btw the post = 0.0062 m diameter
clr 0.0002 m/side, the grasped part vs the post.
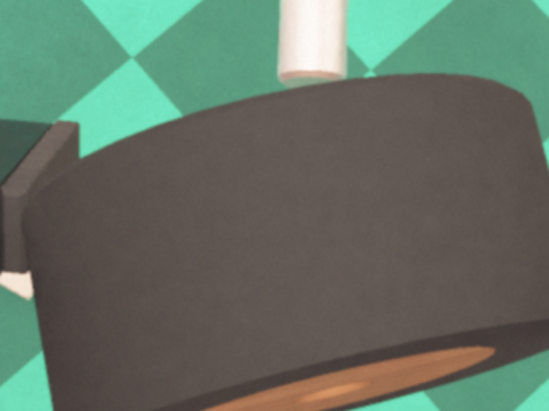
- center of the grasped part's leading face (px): (282, 164)
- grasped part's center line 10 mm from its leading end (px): (308, 280)
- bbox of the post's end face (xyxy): [283, 76, 340, 91]
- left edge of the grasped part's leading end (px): (23, 220)
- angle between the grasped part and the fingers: 56°
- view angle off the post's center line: 75°
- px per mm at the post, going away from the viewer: 2.8
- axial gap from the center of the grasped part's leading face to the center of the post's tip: 9 mm
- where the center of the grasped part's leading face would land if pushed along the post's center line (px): (285, 59)
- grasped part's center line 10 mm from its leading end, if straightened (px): (277, 284)
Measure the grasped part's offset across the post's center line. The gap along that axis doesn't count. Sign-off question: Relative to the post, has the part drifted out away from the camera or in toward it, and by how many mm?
In toward the camera, 8 mm
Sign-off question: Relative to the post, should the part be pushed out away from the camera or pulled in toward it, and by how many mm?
Out away from the camera, 8 mm
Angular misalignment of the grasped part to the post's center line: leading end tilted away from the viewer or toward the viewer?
away
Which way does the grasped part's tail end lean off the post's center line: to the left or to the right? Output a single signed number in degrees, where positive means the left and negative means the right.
-14
